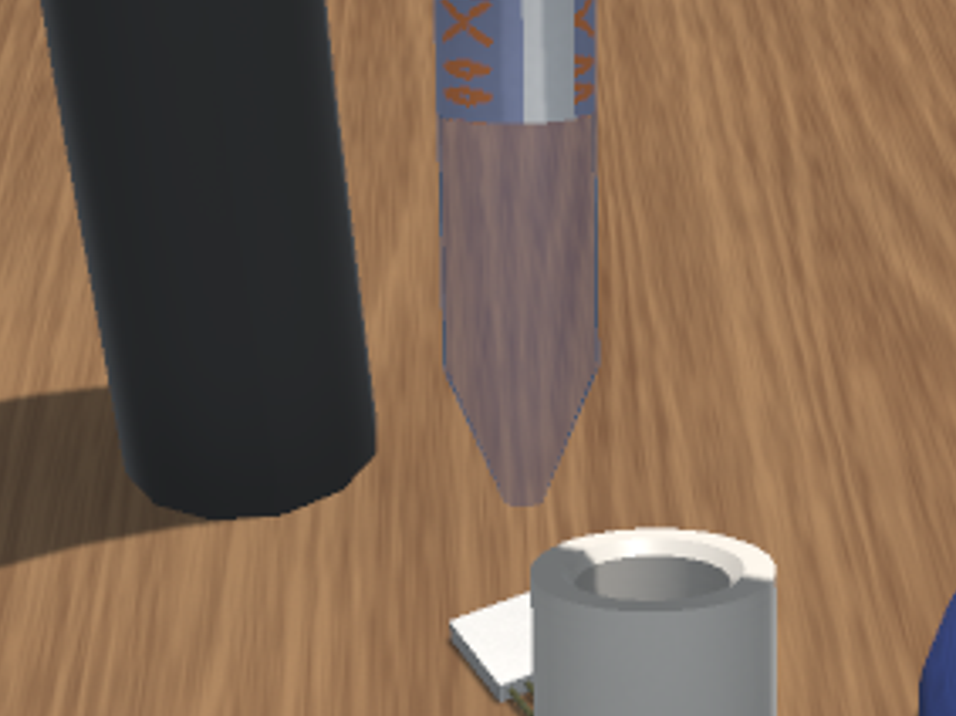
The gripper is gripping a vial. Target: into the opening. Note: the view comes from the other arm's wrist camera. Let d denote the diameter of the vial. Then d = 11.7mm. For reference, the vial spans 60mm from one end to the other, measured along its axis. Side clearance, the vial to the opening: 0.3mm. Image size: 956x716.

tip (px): [523, 500]
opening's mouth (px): [652, 568]
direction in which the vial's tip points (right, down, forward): [0.01, 0.98, 0.20]
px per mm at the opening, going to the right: 12.6
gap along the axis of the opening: 8 mm
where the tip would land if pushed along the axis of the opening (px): [525, 602]
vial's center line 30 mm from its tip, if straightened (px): [513, 111]
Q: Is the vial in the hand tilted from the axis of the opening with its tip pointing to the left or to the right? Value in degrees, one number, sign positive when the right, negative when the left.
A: 0
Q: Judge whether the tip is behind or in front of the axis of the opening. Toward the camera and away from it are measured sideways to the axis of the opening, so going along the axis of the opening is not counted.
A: in front
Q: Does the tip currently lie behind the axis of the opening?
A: no
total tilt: 1°
